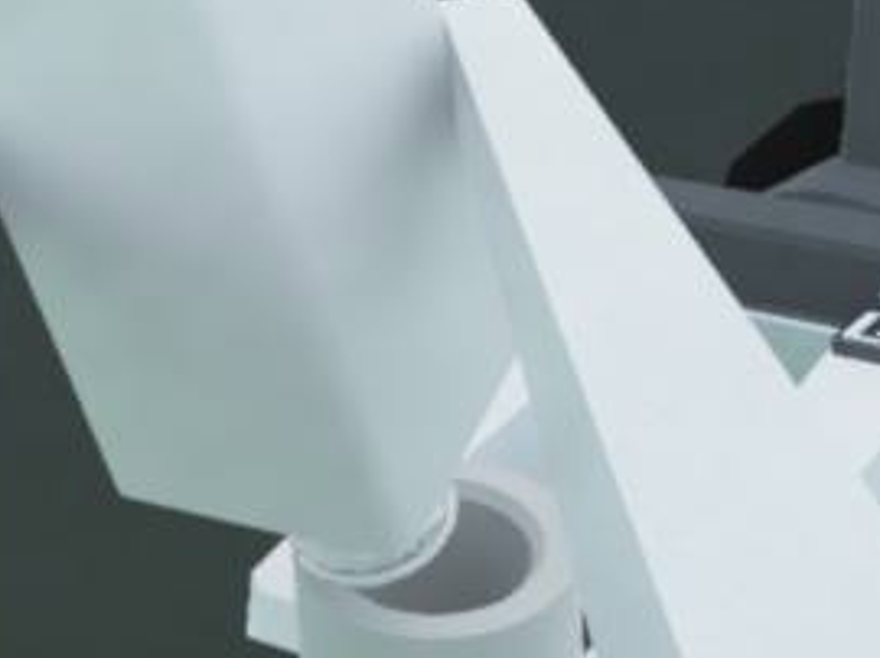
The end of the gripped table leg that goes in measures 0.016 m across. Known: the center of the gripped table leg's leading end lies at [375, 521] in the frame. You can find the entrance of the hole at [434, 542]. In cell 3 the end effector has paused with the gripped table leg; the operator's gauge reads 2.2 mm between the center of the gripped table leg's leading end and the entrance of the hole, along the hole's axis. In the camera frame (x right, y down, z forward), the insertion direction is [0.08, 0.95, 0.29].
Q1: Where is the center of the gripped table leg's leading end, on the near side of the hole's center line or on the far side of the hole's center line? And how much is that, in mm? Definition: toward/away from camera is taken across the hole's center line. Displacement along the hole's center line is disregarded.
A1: 0.4 mm to the far side
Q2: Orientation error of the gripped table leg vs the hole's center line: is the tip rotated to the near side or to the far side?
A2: Far side
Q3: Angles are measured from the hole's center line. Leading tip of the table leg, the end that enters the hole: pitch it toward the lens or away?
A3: Toward the lens
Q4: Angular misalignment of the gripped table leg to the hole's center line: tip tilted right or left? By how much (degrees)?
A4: 12° right
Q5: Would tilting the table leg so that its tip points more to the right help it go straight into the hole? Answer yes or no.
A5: no
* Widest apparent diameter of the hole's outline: 194 px
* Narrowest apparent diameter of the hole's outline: 121 px
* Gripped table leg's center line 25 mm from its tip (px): [298, 315]
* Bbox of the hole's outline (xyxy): [338, 484, 532, 605]
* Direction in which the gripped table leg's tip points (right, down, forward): [0.30, 0.84, 0.44]
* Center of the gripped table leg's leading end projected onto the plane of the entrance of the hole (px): [376, 541]
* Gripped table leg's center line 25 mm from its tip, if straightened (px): [359, 275]
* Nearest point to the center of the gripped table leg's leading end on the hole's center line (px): [433, 521]
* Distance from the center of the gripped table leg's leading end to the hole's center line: 5.2 mm
